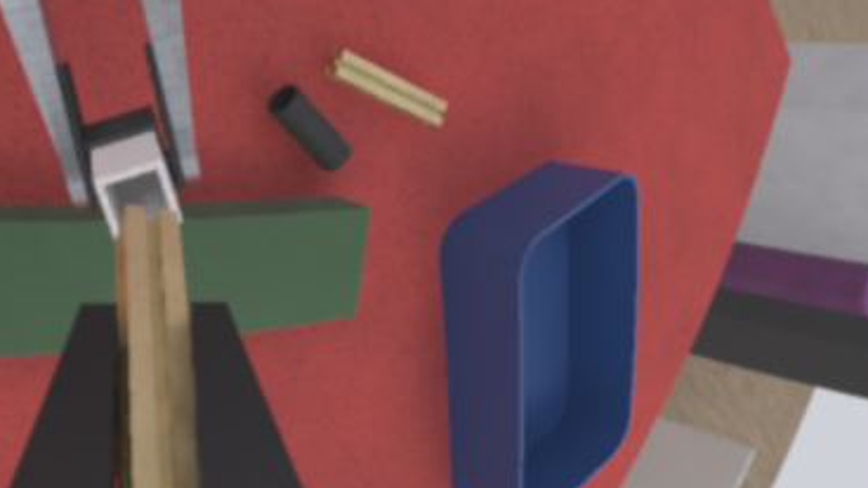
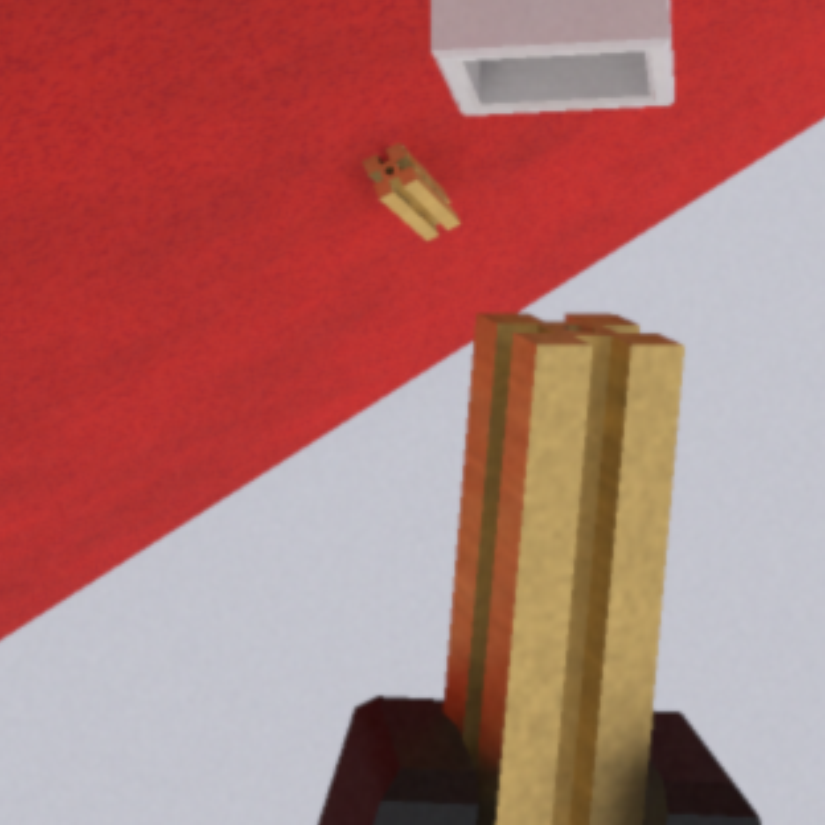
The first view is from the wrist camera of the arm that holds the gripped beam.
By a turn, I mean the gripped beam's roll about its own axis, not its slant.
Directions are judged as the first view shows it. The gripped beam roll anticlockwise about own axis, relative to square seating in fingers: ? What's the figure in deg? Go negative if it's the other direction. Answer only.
-13
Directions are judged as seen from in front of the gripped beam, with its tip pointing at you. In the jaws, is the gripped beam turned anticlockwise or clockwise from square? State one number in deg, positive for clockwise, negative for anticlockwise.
-13
